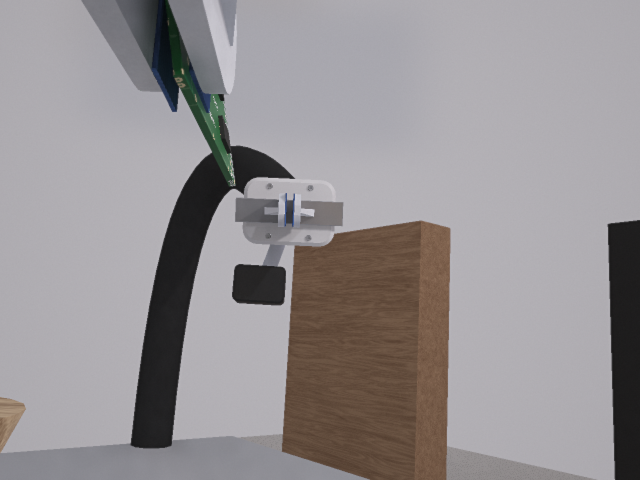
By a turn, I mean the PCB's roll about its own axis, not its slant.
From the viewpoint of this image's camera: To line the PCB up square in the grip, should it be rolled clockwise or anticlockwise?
Clockwise
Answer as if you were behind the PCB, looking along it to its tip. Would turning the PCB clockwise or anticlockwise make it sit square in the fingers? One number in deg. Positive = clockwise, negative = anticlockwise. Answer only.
+10
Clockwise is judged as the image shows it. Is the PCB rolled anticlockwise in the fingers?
Yes
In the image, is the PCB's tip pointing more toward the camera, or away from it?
Away
